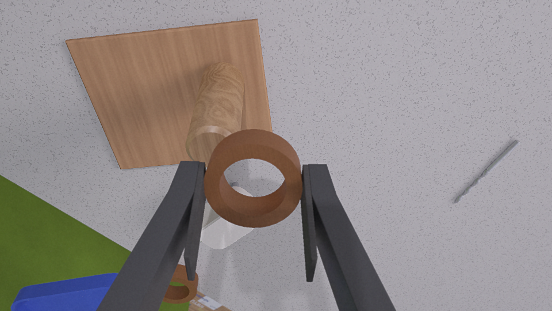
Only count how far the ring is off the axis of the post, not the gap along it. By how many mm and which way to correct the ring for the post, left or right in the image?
18.5 mm left
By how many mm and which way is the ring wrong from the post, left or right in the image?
18.5 mm right
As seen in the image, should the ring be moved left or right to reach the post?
Left
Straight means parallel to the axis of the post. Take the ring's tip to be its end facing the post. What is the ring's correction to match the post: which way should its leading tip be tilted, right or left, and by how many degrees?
Left, 3 degrees
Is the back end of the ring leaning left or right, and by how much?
Left, 3°
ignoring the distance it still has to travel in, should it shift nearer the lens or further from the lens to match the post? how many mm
further from the lens, 6.8 mm
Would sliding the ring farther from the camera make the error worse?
No
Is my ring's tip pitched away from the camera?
Yes.
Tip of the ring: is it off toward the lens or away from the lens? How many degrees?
Away from the lens, 10°
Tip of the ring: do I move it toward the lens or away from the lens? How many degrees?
Toward the lens, 10°
